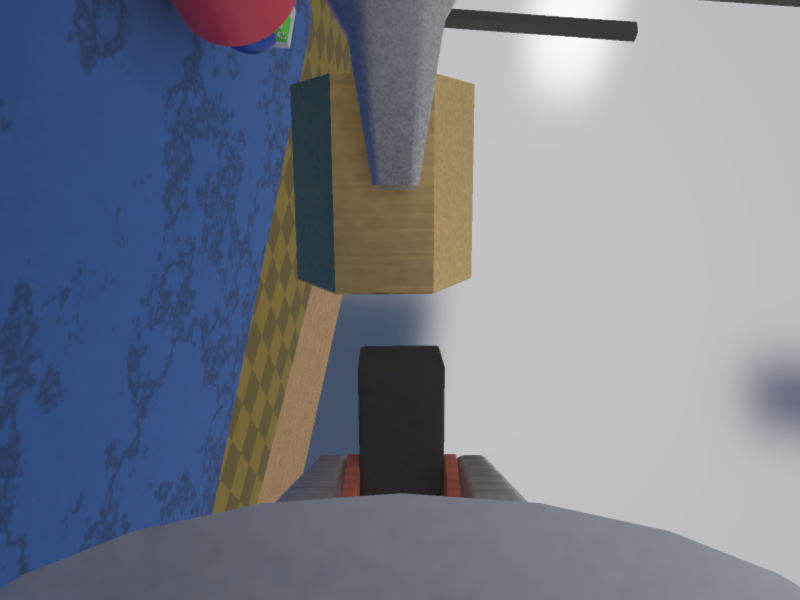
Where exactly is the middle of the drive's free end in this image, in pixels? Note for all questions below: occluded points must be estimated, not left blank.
(400, 357)
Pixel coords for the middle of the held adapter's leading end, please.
(384, 279)
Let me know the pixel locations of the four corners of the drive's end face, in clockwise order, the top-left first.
(360, 346), (438, 345), (445, 369), (357, 370)
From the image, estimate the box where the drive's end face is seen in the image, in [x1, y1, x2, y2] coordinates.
[357, 345, 445, 370]
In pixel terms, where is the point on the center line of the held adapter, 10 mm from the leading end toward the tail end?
(384, 216)
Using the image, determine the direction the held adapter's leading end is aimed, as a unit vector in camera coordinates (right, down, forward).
[0.00, 0.98, 0.20]
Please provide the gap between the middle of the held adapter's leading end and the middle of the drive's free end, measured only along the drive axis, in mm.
11 mm
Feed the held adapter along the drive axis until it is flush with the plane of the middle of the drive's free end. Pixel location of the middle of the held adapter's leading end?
(385, 347)
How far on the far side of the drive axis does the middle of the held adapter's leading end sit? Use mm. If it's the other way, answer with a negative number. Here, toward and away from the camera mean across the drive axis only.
5
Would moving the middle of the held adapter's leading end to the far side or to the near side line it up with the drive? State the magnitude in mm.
near side, 5 mm
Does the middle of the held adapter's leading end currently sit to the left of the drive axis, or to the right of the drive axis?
left
